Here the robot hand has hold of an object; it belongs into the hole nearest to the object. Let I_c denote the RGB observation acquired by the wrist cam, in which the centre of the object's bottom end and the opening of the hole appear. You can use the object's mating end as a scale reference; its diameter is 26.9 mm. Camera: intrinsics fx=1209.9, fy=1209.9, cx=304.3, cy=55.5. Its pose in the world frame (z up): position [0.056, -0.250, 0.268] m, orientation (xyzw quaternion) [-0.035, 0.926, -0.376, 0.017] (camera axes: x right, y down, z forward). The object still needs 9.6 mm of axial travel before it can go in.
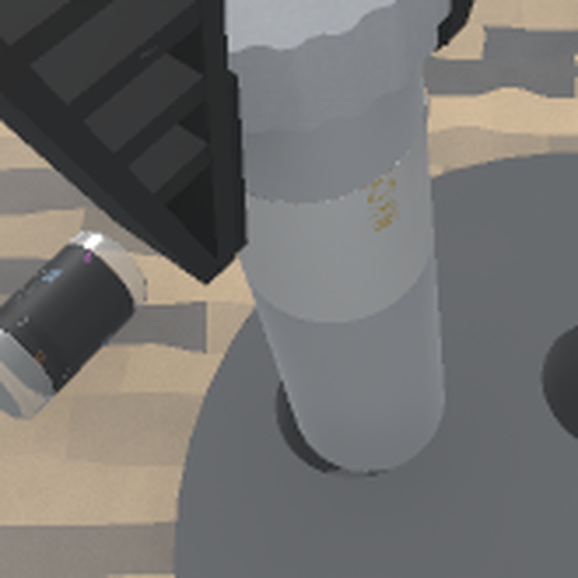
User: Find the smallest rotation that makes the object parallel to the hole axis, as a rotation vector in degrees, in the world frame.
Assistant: [8, -6, 0]
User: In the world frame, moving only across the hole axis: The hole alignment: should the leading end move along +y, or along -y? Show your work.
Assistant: Move right ≈ -3.1 mm, along [-1.00, 0.00, 0.00]
Move farther from the camera ≈ 3.5 mm, along [0.00, -1.00, 0.00]
y: -3.1 × 0.0 + 3.5 × -1.0 = -3.5 mm
=> -y
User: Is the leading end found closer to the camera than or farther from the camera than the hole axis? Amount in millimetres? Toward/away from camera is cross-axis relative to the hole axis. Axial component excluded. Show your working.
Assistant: Leading end at x=368, y=397, hole at x=351, y=404
Gap along the axis ≈ 9.6 mm
Pushed straight in, it lands at x=366, y=423
Its miss has a component of 17.3 px closer to the camera
Scale that way ≈ 5.0 px/mm
Offset = 17.3 / 5.0 = 3.5 mm
=> 3.5 mm closer
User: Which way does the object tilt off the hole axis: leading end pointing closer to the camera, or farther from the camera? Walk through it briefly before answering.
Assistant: Leading end at x=368, y=397
50 mm back along its center line: x=342, y=272
If it were straight, that would be at x=379, y=230
The difference has a component of 40.9 px closer to the camera
At about 5.66 px/mm, that's 40.9 / 5.66 = 7.2 mm
Its rear end leans asin(7.2 / 50) = 8° that way, so its leading end points farther from the camera
=> Farther
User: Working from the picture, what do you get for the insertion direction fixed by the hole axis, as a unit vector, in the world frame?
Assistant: [0.00, 0.00, -1.00]
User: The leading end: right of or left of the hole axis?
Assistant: Right
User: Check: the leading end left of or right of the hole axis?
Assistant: Right
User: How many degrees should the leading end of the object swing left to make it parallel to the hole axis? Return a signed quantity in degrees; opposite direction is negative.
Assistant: 6
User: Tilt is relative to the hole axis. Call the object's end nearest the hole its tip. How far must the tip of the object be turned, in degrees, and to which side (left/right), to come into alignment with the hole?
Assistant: 6 degrees, left
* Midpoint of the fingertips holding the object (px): x=304, y=116
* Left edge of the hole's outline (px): x=275, y=399
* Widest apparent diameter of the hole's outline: 152 px
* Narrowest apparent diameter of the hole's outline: 138 px
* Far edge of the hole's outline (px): x=355, y=338
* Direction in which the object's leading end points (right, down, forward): [0.12, 0.59, 0.80]
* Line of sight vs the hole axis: 28°
